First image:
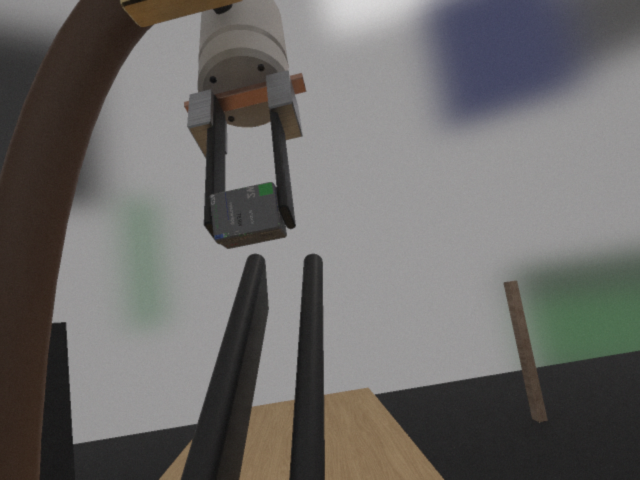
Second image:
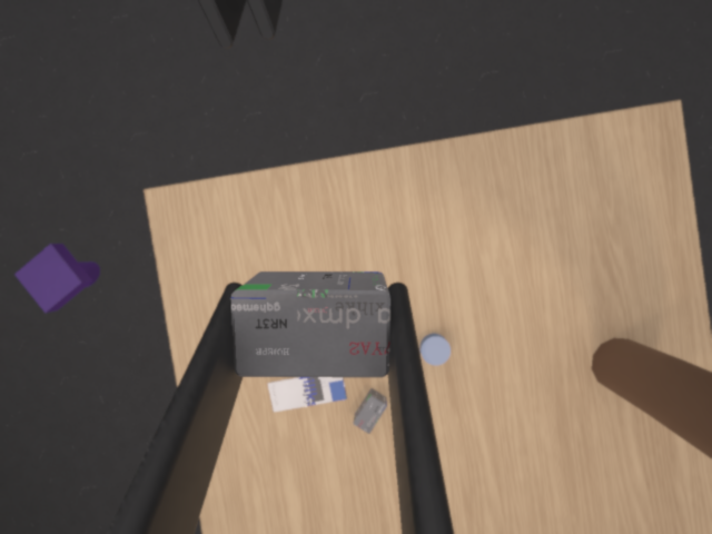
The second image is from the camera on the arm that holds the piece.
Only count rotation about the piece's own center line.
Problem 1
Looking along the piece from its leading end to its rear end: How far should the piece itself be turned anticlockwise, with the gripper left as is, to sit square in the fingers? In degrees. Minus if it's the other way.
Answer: 0
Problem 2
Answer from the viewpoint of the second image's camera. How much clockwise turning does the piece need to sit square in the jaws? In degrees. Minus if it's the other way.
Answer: 0
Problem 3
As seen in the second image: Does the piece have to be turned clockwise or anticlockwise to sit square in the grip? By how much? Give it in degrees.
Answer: 0°
